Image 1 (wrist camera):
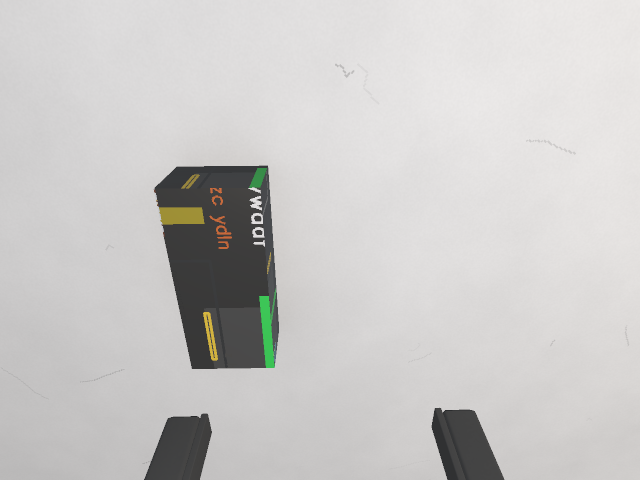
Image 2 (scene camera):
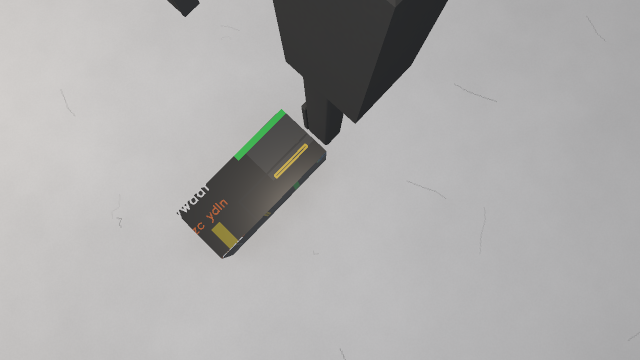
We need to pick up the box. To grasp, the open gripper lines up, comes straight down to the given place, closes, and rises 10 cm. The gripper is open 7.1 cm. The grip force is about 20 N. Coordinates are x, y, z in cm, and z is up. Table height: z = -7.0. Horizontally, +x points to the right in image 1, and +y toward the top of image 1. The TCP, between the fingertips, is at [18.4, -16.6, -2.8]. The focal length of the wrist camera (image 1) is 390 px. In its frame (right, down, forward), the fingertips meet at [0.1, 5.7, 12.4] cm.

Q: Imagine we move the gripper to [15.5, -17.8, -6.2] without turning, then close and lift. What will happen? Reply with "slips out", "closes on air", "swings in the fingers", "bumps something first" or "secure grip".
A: closes on air
